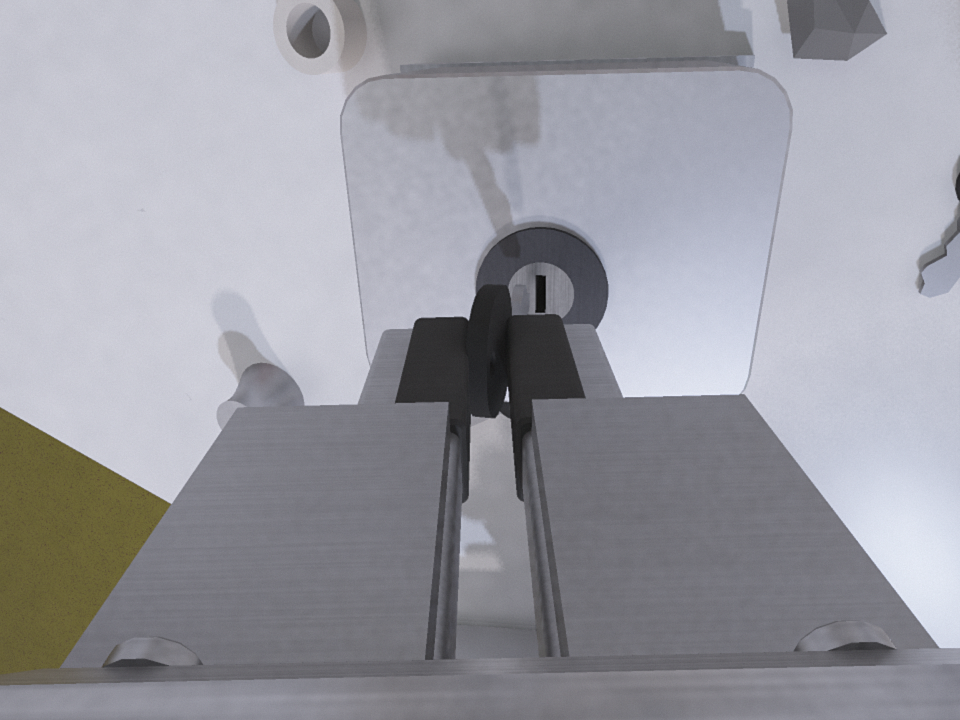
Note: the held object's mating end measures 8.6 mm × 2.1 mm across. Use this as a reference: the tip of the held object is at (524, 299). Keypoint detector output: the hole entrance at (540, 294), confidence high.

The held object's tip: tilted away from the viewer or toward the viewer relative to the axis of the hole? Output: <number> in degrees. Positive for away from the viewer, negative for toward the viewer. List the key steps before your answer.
Tip at (524, 299)
30 mm back along its center line: (495, 344)
If it were straight, that would be at (502, 363)
The difference has a component of 15.7 px toward the viewer
At about 5.41 px/mm, that's 15.7 / 5.41 = 2.9 mm
Its rear end leans asin(2.9 / 30) = 6° that way, so its tip points away from the viewer
Final answer: +6
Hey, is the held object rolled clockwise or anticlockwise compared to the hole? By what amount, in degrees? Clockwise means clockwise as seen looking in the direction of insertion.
0°
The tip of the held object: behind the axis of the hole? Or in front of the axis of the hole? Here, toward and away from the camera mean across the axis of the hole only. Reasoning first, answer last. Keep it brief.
Tip at (524, 299), hole at (540, 294)
Gap along the axis ≈ 8.7 mm
Pushed straight in, it lands at (529, 285)
Its miss has a component of 5.3 px toward the viewer
Scale that way ≈ 4.29 px/mm
Offset = 5.3 / 4.29 = 1.2 mm
Final answer: In front
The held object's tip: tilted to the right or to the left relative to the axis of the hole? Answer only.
Right
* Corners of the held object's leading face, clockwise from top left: (519, 293), (529, 293), (529, 305), (519, 305)
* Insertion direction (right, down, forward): [0.18, -0.43, 0.89]
